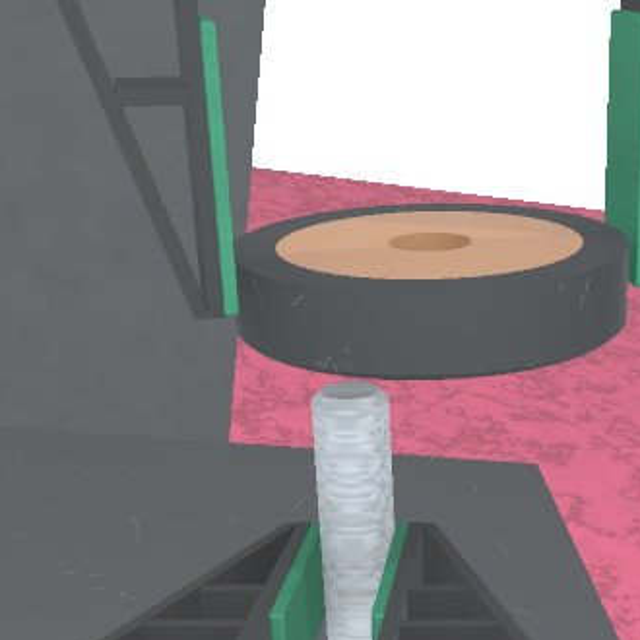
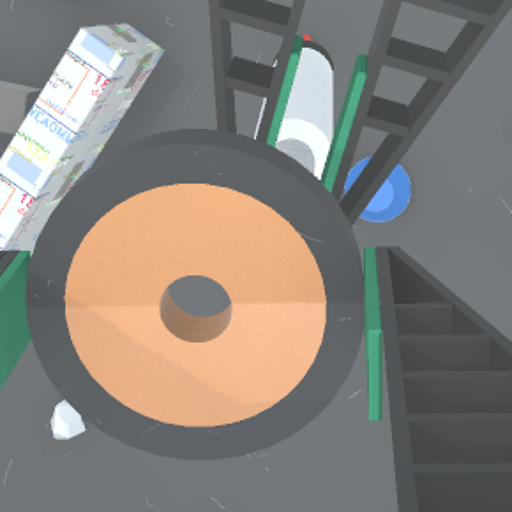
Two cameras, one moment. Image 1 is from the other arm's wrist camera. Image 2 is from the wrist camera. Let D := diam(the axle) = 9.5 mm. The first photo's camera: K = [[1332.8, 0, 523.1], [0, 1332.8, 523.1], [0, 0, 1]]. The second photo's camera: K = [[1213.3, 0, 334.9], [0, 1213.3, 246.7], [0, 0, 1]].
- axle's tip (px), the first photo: (349, 390)
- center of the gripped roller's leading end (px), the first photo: (433, 321)
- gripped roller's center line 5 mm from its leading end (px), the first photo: (431, 281)
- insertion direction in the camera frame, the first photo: [0.00, 0.91, 0.41]
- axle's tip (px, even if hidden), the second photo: (278, 257)
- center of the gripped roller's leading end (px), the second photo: (202, 284)
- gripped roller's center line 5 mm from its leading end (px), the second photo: (199, 296)
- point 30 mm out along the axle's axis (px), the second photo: (268, 332)
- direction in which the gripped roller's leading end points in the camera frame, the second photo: [-0.01, -0.32, 0.95]
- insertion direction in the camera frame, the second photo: [0.00, -0.32, 0.95]
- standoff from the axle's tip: 7 mm
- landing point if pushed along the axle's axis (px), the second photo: (207, 268)
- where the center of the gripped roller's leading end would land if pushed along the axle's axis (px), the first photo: (434, 377)
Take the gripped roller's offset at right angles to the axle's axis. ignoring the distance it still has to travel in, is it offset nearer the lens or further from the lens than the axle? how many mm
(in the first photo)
further from the lens, 4 mm
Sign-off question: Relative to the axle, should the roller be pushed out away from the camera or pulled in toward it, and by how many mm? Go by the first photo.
In toward the camera, 4 mm
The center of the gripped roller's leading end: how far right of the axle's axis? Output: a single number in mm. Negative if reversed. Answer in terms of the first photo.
11
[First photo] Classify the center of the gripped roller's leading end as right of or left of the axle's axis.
right
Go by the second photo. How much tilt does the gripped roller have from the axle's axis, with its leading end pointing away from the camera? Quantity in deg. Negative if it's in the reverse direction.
0
